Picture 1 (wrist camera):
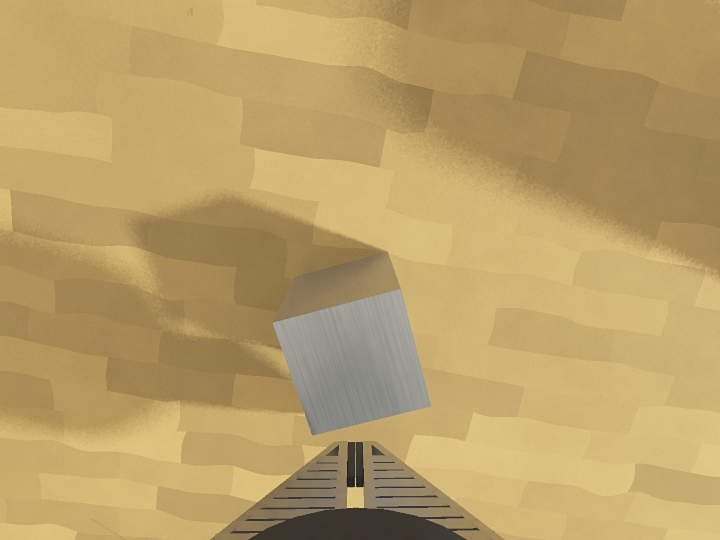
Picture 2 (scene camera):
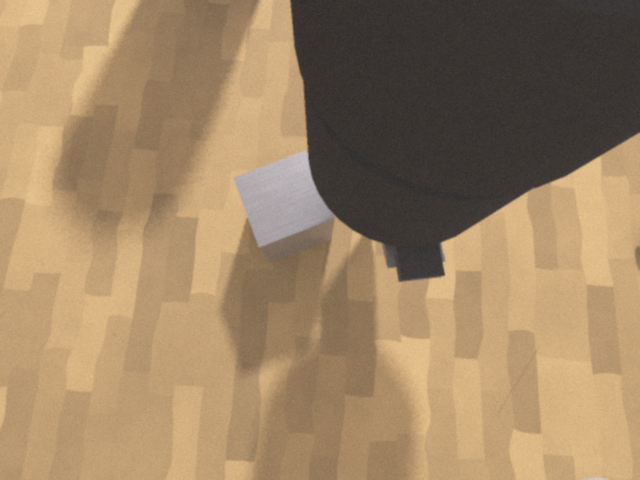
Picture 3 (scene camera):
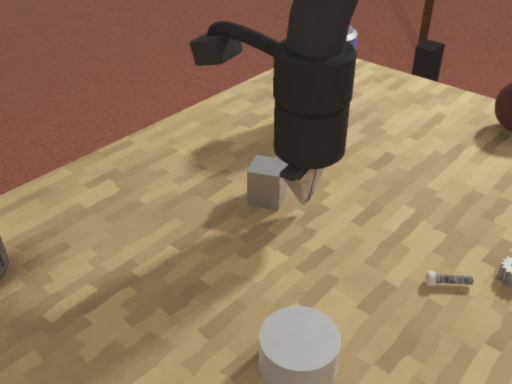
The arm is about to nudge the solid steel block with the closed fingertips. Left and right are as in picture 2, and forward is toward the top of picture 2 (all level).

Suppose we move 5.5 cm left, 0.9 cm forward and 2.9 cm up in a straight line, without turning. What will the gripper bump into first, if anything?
The solid steel block
